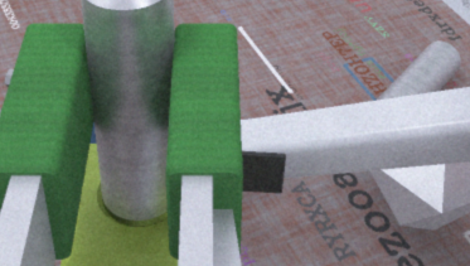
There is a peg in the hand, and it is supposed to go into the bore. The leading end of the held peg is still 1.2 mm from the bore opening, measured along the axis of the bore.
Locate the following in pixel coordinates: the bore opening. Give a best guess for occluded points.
(140, 191)

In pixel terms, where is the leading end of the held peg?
(141, 197)

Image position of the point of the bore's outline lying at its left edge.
(101, 195)

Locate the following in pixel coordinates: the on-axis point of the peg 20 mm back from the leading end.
(135, 119)

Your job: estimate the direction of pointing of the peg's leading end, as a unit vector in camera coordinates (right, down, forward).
[0.00, 0.83, 0.56]

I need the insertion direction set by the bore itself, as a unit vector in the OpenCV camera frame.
[0.00, 0.82, 0.58]

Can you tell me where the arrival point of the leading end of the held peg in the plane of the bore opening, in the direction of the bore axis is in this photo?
(141, 201)

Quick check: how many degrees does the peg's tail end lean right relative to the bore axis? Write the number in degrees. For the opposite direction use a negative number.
0

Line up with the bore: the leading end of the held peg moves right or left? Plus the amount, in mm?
0 mm

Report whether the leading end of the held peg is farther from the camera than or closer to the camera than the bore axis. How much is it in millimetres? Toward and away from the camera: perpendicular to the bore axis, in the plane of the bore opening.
2 mm closer

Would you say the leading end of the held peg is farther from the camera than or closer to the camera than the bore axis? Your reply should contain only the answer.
closer

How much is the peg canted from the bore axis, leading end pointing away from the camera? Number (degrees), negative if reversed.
-1
